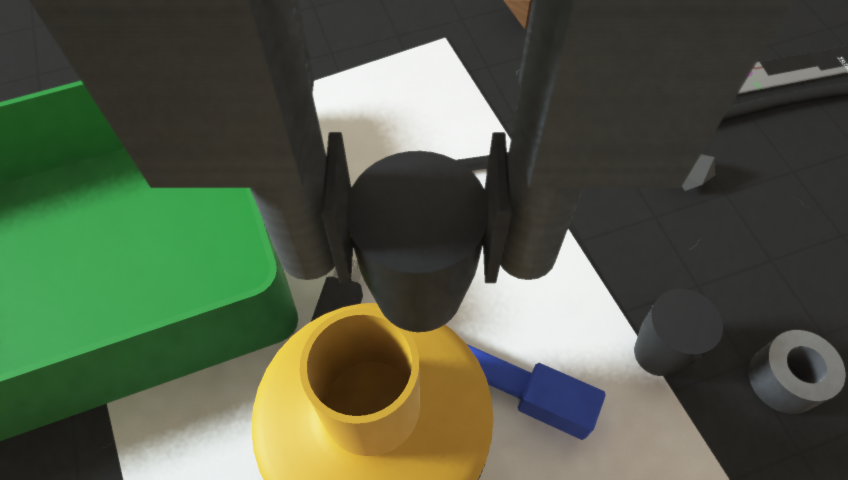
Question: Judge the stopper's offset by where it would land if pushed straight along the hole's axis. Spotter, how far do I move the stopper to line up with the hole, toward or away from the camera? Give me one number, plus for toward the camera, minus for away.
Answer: +9.0 mm
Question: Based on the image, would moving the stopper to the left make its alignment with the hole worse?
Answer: No
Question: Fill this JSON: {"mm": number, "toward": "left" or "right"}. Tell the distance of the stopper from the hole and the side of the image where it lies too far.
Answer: {"mm": 16.0, "toward": "right"}
